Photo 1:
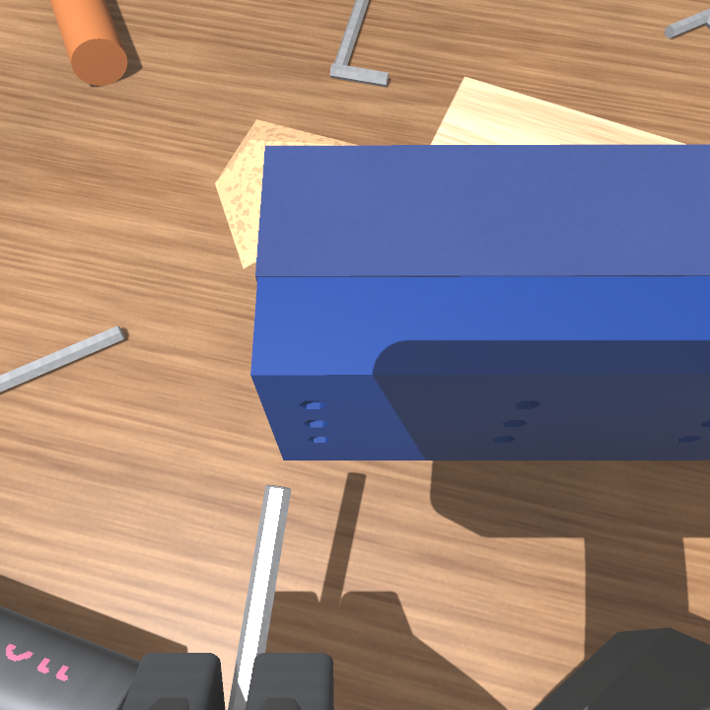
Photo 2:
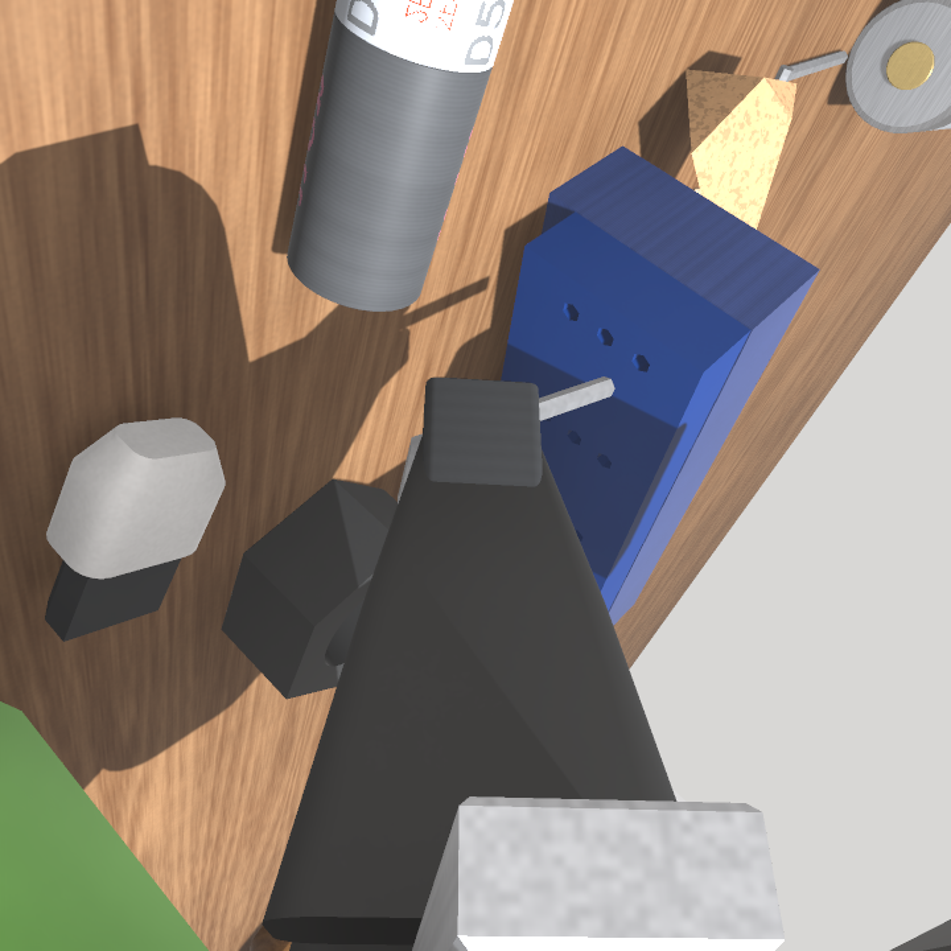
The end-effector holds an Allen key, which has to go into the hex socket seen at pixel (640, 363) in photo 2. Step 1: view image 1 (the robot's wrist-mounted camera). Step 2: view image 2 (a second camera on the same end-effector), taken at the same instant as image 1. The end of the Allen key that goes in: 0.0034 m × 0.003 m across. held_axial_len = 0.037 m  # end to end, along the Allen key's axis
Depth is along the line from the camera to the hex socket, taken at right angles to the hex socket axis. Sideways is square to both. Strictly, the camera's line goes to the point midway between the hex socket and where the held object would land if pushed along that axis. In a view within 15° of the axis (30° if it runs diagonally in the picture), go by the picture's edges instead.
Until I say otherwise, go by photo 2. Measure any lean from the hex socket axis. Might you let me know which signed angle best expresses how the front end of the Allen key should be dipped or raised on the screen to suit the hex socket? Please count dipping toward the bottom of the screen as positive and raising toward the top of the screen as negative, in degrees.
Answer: -17°
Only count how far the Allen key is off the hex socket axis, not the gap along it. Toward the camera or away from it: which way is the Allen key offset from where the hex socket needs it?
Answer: Toward
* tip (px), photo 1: (278, 486)
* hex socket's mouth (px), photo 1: (312, 405)
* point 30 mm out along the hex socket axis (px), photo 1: (305, 642)
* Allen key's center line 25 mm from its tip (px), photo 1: (244, 691)
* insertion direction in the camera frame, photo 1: [0.00, -0.91, 0.42]
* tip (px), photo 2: (608, 385)
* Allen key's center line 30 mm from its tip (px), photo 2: (453, 439)
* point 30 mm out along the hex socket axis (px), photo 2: (525, 459)
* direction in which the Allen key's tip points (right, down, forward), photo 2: [0.82, -0.31, 0.47]
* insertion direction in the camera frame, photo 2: [0.69, -0.56, 0.45]
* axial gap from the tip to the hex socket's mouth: 0.012 m
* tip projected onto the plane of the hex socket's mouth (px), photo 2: (651, 350)
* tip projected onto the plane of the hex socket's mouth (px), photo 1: (282, 402)
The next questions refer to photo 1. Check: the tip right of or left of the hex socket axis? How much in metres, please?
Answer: left, 0.004 m
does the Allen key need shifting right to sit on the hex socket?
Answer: yes
